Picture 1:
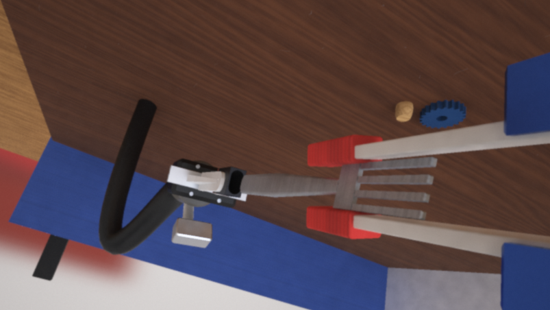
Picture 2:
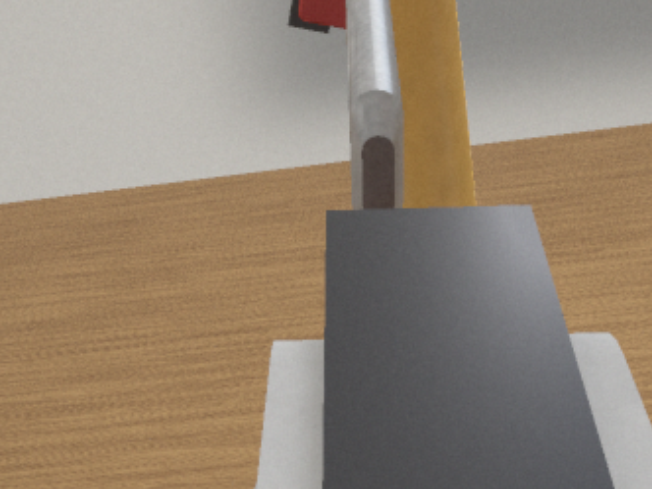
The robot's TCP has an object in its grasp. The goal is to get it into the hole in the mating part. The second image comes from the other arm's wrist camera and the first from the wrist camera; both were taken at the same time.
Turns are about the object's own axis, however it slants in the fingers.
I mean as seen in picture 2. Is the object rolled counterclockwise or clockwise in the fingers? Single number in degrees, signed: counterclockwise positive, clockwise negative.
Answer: +13.1

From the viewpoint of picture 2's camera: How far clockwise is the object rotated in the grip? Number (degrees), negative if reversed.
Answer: -13.1

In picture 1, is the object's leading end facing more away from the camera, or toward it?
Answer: Away

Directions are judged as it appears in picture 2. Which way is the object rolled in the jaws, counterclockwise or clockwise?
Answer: Counterclockwise
